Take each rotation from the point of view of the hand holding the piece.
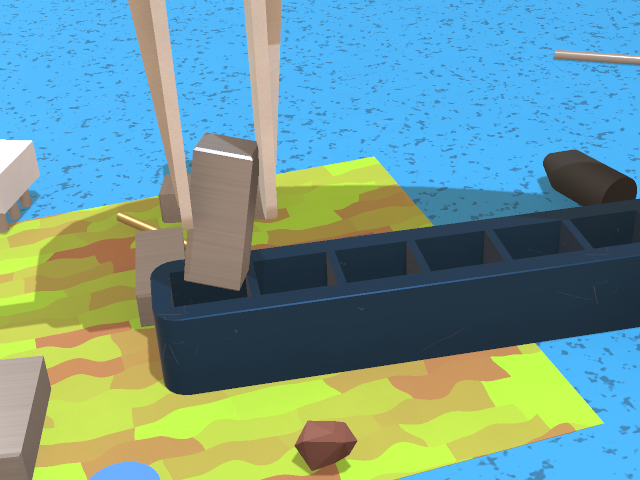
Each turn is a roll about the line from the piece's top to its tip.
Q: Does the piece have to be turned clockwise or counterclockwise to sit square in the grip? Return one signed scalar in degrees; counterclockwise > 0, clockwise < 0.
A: 19
